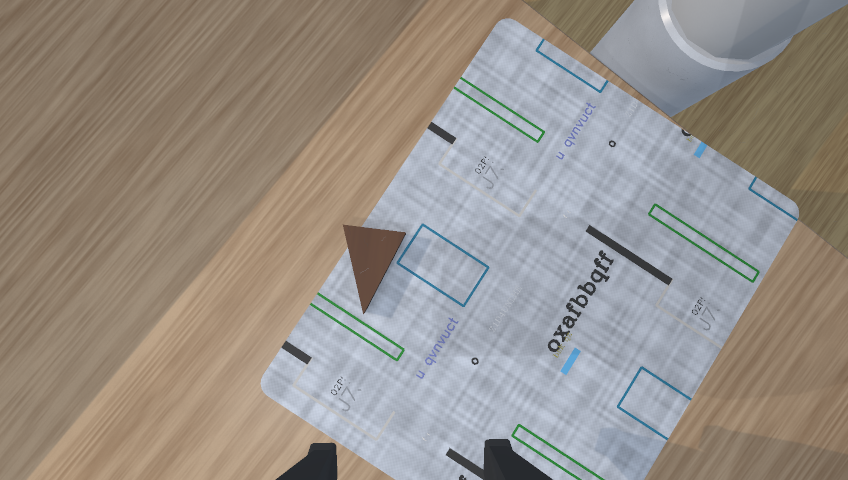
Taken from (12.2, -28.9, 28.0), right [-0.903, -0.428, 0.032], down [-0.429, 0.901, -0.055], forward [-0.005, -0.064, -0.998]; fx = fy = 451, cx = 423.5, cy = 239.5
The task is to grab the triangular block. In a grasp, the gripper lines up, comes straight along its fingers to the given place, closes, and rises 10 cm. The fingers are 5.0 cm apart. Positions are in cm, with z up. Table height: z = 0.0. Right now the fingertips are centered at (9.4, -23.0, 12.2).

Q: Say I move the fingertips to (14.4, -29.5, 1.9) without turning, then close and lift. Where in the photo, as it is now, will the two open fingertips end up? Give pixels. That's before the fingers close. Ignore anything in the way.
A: (336, 240) and (422, 240)

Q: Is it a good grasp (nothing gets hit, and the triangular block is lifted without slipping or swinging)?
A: No

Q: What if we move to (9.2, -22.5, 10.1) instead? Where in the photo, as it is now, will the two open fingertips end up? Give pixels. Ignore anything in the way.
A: (345, 450) and (473, 447)

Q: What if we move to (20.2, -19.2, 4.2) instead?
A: (137, 371) and (236, 369)
